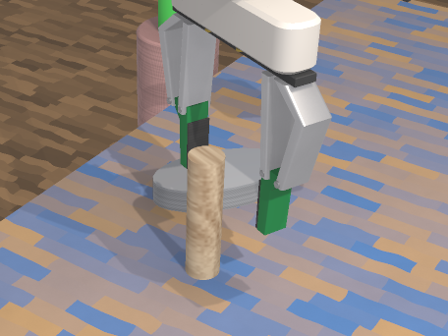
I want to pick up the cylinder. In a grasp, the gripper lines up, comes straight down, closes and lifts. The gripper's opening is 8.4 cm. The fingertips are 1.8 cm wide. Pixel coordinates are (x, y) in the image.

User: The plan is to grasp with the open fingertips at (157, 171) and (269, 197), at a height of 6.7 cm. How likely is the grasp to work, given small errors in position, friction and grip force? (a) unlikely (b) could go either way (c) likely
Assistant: b
